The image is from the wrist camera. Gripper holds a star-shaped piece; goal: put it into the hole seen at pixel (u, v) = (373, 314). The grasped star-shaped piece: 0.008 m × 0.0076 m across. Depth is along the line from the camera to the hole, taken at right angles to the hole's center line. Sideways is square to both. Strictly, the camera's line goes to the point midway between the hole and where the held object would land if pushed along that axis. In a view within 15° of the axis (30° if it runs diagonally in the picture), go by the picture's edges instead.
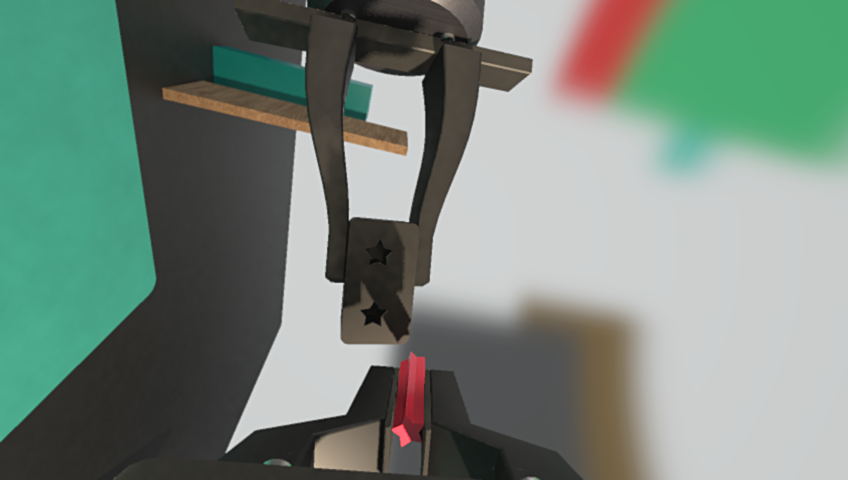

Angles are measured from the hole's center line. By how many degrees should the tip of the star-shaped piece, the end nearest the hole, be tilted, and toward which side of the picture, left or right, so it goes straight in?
14° to the left
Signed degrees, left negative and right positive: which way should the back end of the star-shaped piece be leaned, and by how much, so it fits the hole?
+14°
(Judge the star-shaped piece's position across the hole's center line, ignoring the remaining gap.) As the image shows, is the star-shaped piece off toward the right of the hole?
Yes
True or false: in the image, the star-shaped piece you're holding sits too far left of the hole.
False
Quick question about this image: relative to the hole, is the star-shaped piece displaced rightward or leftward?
It's displaced rightward.
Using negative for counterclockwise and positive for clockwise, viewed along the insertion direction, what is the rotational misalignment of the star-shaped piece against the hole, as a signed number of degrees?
-18°
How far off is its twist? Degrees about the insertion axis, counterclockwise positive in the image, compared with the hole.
+18
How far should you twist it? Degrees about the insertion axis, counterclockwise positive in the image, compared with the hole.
-18
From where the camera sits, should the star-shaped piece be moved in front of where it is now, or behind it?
in front
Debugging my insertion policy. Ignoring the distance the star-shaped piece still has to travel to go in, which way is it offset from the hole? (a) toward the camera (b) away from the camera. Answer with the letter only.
b
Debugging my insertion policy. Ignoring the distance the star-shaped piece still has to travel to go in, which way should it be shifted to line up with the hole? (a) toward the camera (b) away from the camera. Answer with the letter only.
a
